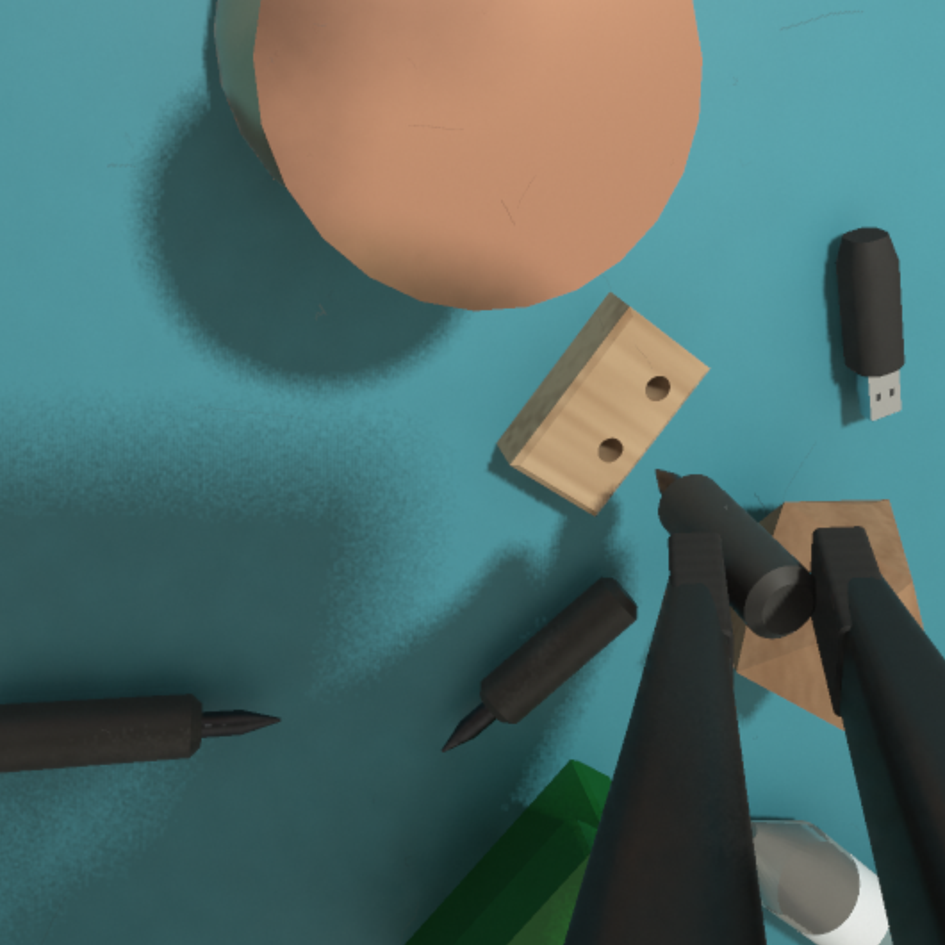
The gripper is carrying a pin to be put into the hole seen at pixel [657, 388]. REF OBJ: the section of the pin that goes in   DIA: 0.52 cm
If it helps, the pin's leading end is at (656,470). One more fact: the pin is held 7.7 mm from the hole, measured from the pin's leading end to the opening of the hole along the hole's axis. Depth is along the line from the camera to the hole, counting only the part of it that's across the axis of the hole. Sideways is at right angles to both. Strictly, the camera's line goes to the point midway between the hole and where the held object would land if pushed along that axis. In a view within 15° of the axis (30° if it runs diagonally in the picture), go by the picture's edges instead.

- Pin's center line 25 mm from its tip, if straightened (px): (709,527)
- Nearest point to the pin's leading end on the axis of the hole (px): (672,402)
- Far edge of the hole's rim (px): (665,396)

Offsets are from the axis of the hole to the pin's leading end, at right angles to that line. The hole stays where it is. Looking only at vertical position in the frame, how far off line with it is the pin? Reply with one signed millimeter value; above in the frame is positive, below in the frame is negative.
-11.9 mm

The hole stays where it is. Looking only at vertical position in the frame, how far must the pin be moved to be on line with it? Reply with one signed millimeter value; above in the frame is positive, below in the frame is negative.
+11.9 mm
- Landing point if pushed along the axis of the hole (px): (642,455)

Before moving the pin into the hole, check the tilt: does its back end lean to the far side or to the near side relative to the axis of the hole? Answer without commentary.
Near side
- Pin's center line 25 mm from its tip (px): (706,523)
